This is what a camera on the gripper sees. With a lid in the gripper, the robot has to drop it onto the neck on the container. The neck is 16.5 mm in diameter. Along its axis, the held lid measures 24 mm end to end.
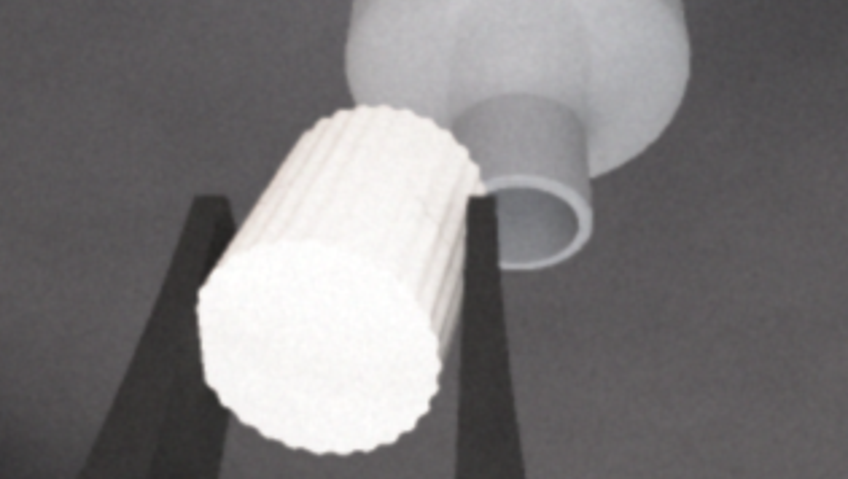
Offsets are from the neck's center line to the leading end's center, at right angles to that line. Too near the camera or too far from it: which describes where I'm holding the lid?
Too near the camera.
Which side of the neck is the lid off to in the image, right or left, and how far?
Left, 14 mm
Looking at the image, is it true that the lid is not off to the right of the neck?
Yes
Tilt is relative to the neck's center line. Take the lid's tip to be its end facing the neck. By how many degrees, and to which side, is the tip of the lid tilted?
9° to the right
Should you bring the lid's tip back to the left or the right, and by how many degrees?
The left, 9°
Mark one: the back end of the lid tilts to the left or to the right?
left
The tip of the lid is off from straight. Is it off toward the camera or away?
away
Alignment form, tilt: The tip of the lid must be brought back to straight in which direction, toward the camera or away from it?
The tip must be brought back 19° toward the camera.
